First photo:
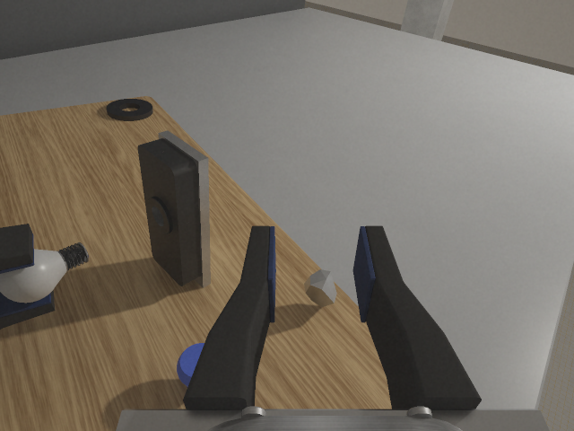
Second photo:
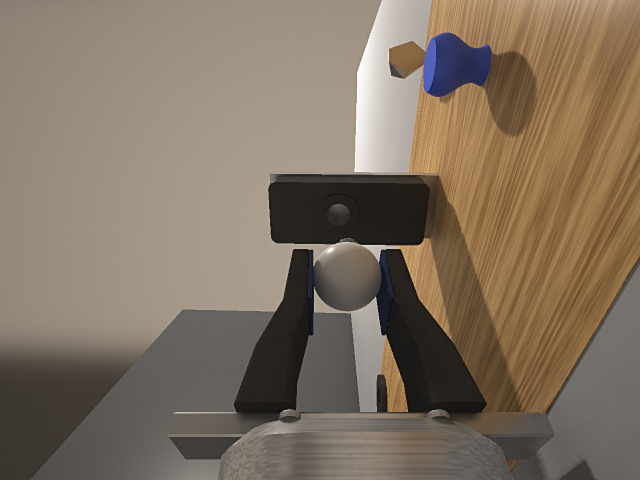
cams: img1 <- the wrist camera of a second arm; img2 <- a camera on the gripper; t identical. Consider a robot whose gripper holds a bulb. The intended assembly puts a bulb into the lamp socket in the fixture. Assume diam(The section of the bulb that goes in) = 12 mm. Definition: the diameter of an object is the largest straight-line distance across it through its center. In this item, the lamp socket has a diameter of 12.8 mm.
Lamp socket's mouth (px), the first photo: (157,216)
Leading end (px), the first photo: (83,251)
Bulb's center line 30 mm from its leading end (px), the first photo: (22,278)
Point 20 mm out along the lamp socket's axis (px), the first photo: (125,229)
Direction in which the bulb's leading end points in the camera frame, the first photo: [0.65, -0.36, 0.67]
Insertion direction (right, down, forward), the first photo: [0.70, -0.37, 0.61]
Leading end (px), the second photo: (348,250)
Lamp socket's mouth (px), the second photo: (338,214)
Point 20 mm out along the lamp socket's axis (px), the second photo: (338,228)
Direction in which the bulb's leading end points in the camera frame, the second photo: [0.09, -0.34, 0.94]
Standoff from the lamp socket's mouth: 0.0434 m
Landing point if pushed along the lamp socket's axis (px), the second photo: (345,217)
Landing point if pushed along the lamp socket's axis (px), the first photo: (157,220)
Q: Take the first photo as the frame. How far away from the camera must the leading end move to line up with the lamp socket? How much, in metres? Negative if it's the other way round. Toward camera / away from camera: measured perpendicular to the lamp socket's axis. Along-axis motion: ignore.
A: -0.0036
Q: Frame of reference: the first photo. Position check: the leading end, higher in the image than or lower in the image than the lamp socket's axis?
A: Lower
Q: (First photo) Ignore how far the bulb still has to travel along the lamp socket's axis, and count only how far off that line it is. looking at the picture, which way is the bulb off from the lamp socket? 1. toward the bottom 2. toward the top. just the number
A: 1
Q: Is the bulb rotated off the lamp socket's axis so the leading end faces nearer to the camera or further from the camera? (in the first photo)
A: Further
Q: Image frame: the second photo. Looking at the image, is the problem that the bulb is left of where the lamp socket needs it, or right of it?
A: It's right of it.
